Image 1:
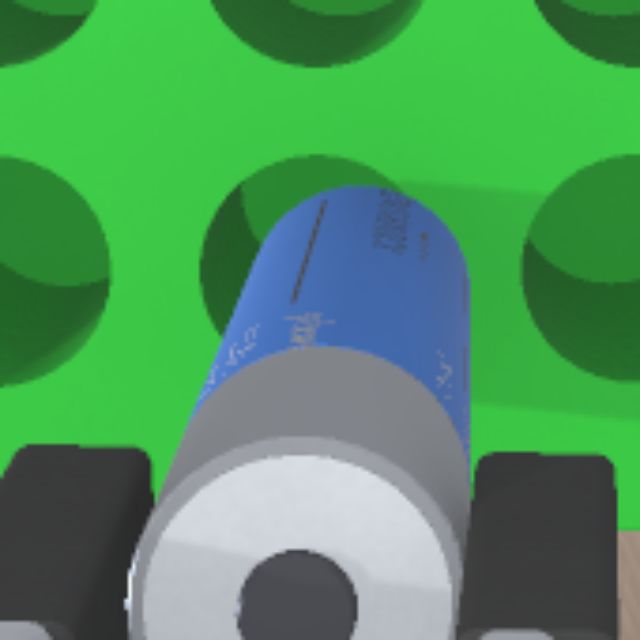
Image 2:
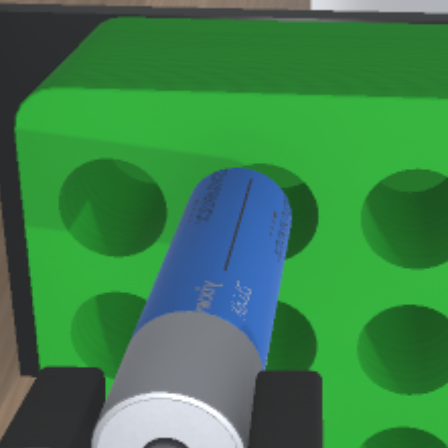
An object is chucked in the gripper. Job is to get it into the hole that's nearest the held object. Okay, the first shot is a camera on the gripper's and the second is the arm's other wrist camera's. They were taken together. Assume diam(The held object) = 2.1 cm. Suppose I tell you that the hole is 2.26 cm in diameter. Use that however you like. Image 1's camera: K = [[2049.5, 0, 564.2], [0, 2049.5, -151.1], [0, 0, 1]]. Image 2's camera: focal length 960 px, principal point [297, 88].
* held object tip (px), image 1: [360, 293]
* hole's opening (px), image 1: [317, 270]
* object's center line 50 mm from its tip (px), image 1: [322, 486]
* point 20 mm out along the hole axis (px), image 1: [299, 330]
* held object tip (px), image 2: [239, 214]
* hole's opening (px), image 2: [263, 214]
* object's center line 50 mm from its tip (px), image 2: [195, 366]
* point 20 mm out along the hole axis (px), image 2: [251, 264]
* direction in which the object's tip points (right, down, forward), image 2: [0.08, -0.34, 0.94]
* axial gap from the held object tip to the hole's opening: 0.003 m
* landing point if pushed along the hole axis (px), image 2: [241, 207]
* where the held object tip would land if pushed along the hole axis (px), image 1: [362, 284]
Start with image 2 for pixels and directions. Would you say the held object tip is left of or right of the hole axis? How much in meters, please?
left, 0.005 m
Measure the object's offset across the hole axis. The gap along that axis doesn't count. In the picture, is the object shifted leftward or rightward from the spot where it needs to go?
It's shifted leftward.
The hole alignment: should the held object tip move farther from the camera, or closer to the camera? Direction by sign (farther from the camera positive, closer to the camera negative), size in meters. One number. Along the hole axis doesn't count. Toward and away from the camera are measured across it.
0.000
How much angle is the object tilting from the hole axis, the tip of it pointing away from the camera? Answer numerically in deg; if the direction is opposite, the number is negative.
0
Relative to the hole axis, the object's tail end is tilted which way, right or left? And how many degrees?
0°
